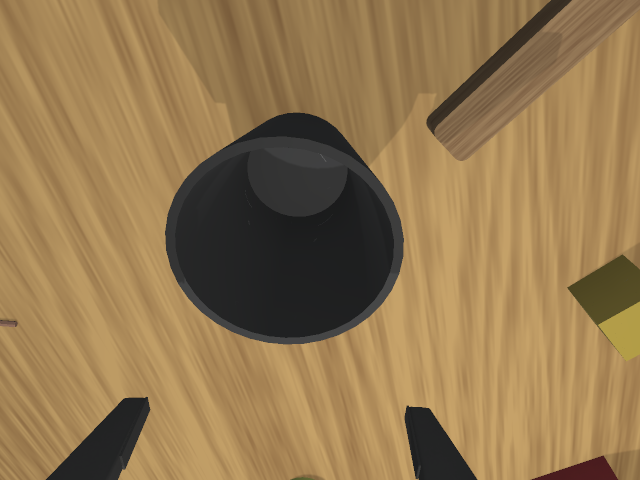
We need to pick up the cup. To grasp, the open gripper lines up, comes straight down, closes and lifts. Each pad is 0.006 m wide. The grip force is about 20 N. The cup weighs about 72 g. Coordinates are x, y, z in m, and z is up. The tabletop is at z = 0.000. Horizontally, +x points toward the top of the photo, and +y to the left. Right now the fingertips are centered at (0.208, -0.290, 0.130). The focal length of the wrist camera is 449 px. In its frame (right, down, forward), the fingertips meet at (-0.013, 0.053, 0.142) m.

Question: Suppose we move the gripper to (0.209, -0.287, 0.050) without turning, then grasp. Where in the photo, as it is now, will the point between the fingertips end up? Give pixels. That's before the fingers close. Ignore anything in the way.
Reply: (286, 267)

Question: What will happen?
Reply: It slips out as the fingers close.
